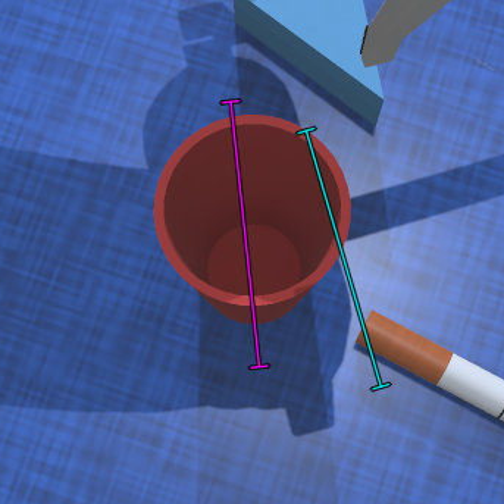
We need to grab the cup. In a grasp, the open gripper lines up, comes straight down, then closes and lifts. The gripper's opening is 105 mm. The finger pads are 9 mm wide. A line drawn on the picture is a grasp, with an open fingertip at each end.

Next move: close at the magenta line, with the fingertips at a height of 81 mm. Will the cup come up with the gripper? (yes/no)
yes
